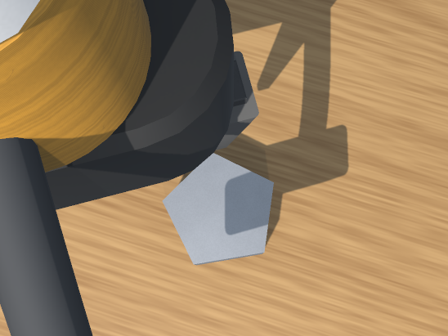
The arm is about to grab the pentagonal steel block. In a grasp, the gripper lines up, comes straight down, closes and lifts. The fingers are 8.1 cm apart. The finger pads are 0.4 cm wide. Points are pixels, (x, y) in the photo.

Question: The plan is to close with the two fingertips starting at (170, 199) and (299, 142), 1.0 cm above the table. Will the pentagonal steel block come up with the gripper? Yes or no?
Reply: No
